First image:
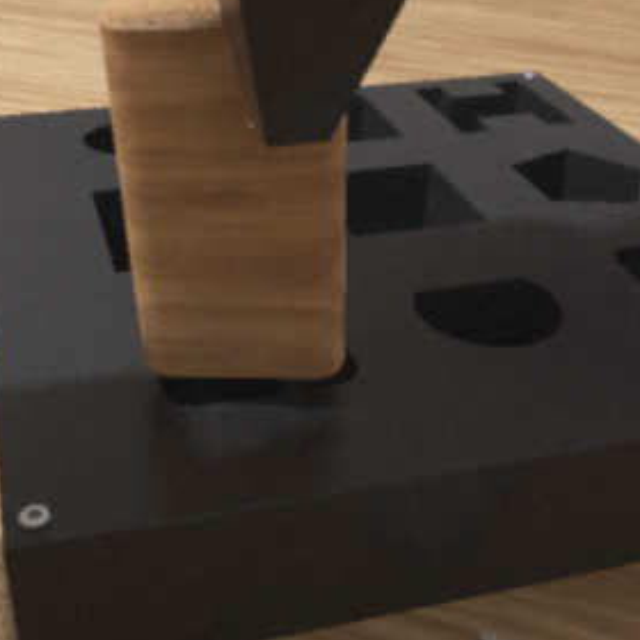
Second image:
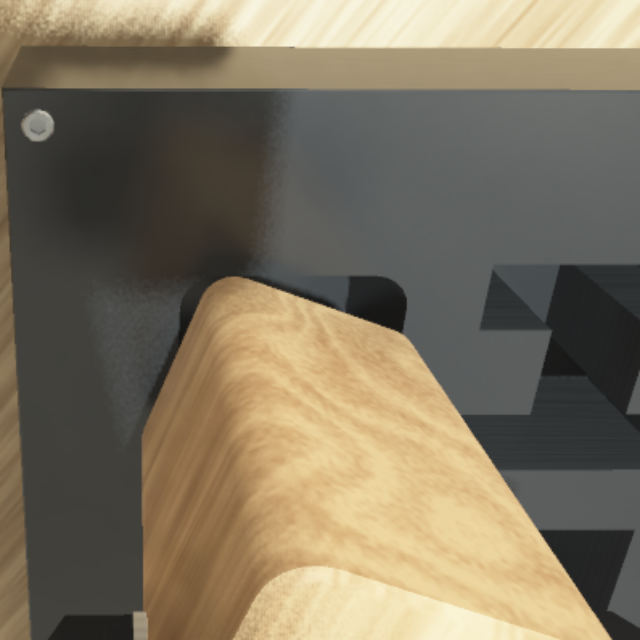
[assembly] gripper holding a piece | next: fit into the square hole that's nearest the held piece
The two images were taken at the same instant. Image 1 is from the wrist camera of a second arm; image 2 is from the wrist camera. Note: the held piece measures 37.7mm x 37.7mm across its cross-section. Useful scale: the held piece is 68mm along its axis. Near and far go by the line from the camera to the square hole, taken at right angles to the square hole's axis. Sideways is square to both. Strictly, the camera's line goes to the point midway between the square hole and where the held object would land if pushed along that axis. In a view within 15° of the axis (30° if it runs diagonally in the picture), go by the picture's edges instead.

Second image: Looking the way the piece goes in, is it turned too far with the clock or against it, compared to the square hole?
With it

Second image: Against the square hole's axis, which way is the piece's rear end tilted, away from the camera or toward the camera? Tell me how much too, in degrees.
4.5° toward

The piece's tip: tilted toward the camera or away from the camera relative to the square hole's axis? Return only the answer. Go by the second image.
away

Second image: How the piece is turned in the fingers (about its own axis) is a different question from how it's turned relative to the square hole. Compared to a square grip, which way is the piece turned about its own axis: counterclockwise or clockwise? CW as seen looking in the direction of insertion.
clockwise
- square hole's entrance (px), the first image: (244, 339)
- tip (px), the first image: (249, 320)
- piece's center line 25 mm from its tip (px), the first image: (243, 212)
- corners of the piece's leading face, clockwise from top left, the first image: (174, 270), (340, 272), (337, 379), (146, 376)
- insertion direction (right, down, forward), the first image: [-0.02, 0.84, 0.54]
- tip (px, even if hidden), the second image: (274, 396)
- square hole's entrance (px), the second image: (286, 374)
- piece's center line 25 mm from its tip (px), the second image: (300, 486)
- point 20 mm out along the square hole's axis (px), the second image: (311, 444)
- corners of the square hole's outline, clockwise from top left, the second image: (181, 276), (412, 275), (380, 461), (173, 462)
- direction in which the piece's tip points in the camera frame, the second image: [0.02, -0.35, 0.93]
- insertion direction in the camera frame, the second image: [-0.01, -0.42, 0.91]
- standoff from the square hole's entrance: 6.7 mm
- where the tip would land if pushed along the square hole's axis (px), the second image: (267, 374)
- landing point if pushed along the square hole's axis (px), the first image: (249, 348)

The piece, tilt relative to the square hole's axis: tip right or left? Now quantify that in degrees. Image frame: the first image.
3.3° right

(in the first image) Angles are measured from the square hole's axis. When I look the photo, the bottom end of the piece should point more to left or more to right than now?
left

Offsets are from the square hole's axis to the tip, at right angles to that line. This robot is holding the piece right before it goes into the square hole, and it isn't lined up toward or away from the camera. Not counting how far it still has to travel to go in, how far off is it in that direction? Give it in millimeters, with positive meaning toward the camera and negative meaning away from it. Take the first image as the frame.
+3.3 mm
